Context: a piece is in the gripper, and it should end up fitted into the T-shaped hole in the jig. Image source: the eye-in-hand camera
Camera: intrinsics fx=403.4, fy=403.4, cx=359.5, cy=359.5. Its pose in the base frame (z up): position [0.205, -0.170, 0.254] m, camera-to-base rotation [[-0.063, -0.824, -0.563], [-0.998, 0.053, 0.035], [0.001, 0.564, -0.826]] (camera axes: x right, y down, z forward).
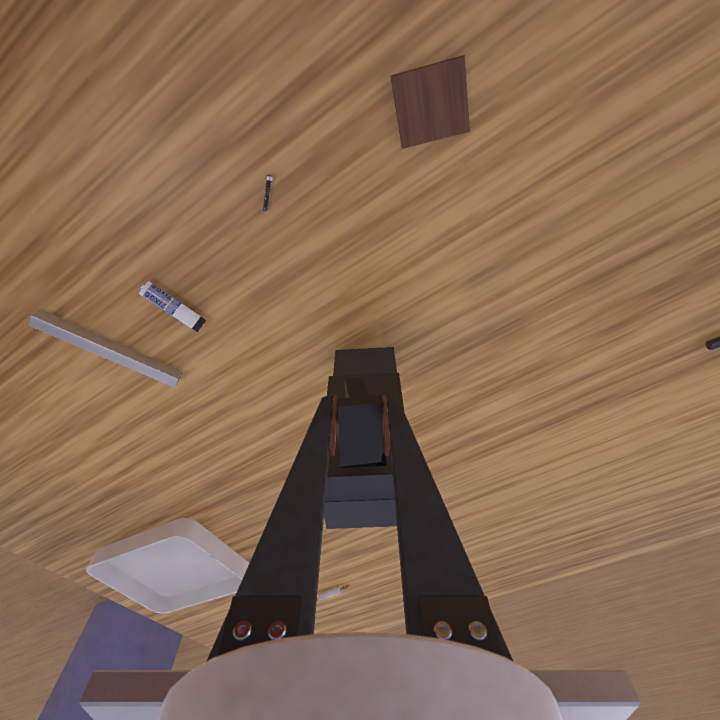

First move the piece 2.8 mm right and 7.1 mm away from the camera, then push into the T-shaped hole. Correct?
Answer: Not yet. Tilt the piece's rear end 3.7° left, pivoting on its leading end. Roll it 8.9° clockwise, as seen from its rear end. Then make that move, and slide it straight in.
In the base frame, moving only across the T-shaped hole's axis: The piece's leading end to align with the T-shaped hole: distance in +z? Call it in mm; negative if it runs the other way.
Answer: -7.3
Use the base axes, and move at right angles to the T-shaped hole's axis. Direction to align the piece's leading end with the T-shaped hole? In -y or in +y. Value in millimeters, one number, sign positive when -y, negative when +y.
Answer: +2.4
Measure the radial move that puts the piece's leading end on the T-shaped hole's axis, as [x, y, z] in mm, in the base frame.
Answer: [0.0, -2.4, -7.3]
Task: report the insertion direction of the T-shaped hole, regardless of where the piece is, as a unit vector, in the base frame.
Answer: [-1.00, 0.00, 0.00]
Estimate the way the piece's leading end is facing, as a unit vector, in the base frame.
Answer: [-1.00, 0.06, 0.03]
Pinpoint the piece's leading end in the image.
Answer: (357, 449)
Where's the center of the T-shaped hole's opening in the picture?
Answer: (363, 449)
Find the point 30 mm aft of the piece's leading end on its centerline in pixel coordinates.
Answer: (357, 397)
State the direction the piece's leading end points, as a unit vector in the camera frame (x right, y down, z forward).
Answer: [0.00, 0.84, 0.54]
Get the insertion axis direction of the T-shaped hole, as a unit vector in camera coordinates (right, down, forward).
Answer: [0.06, 0.82, 0.56]
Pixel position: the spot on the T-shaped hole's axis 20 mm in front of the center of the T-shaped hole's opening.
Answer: (361, 419)
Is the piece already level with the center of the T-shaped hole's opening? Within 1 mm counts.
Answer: no
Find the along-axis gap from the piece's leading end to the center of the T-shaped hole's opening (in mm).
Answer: 8.4 mm
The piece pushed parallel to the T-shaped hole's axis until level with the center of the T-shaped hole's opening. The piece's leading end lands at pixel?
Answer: (358, 461)
